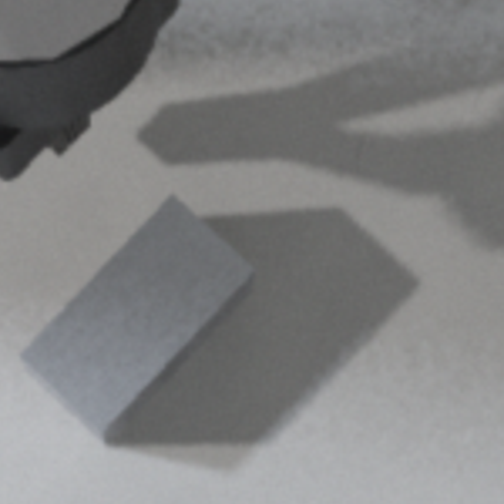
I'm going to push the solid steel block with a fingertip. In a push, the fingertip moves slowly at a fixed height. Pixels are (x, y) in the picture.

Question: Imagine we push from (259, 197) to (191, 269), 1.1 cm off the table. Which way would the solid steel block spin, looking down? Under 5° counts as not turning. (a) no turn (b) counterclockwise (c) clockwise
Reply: a
